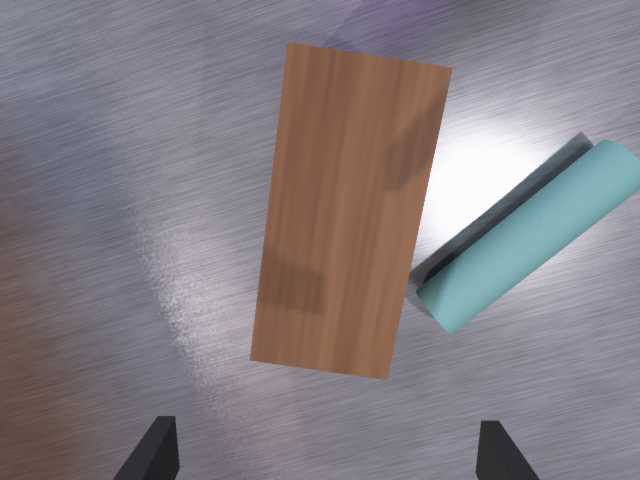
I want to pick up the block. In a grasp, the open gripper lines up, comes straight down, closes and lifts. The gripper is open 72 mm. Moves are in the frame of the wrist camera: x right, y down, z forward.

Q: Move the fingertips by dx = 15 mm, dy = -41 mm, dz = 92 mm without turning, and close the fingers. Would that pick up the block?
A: No
